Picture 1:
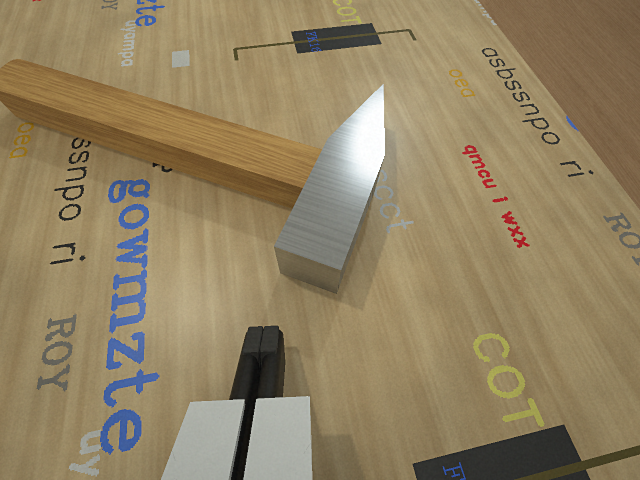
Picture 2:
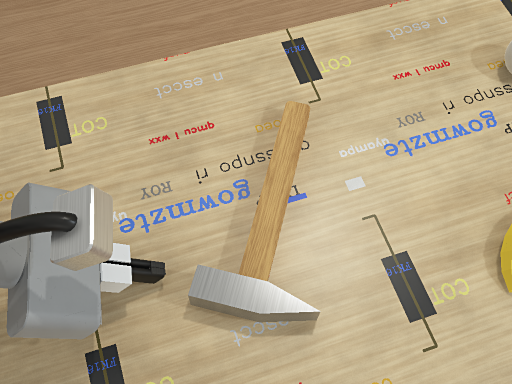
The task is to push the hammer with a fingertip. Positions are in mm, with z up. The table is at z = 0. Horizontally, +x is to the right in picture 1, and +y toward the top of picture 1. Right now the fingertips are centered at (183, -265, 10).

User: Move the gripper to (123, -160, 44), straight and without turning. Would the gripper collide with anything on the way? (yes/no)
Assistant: no

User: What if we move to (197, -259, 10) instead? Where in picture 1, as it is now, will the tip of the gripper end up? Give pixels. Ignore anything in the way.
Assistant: (297, 334)

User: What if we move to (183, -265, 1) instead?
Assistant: (268, 352)

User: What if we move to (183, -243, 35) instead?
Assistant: (262, 280)

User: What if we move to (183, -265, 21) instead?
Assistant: (262, 344)
